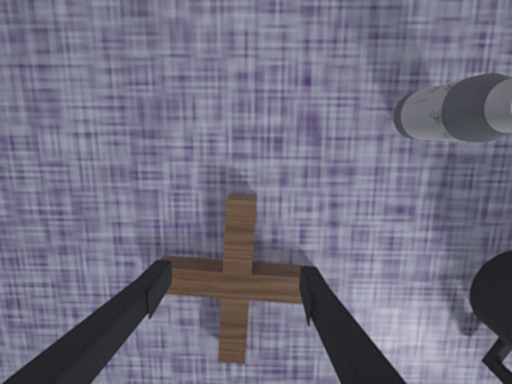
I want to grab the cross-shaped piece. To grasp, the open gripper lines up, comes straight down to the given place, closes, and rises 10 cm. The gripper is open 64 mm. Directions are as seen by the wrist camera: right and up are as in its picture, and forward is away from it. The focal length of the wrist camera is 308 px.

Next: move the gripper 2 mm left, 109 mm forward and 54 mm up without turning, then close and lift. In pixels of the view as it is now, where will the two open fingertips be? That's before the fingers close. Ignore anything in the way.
(204, 175) and (278, 178)

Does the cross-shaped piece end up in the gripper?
No.
